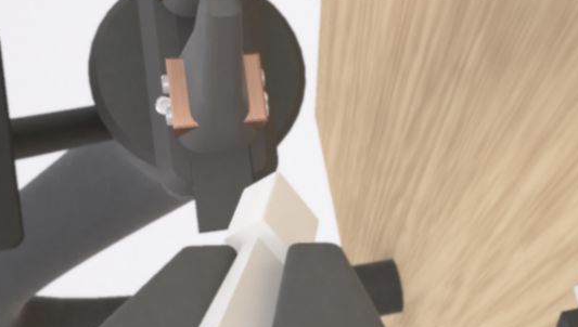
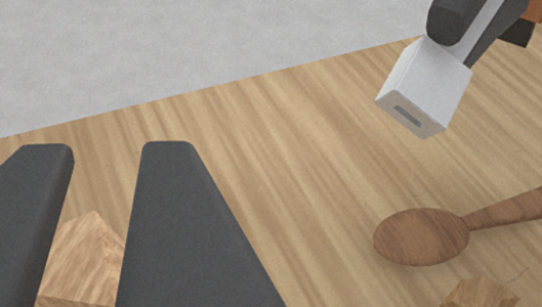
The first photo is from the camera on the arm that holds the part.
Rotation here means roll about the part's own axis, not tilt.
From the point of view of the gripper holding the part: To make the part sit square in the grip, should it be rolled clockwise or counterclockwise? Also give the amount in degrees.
Clockwise, 31°
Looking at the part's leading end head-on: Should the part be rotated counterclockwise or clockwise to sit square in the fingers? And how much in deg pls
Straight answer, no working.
Counterclockwise, 31°
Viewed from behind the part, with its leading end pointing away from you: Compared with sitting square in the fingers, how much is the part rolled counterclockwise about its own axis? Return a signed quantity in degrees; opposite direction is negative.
31
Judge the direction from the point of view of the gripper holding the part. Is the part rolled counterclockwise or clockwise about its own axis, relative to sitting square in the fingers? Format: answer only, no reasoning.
Counterclockwise
